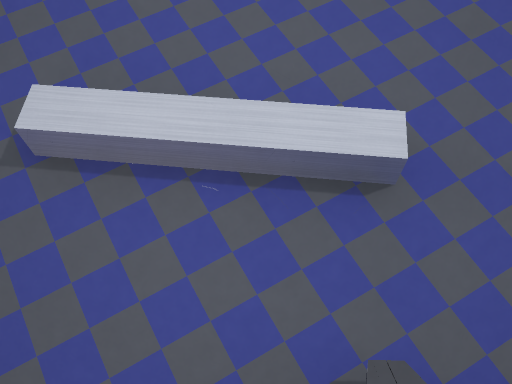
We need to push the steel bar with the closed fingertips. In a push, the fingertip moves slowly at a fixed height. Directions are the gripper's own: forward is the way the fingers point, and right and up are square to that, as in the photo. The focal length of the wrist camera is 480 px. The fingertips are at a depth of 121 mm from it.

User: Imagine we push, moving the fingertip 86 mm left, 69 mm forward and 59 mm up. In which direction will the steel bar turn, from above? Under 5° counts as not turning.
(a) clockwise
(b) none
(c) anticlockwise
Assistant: a

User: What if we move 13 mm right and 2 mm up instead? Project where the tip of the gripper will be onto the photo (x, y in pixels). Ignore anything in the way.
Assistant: (437, 364)

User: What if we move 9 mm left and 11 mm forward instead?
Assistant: (342, 341)

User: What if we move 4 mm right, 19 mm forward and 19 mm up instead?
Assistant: (389, 264)
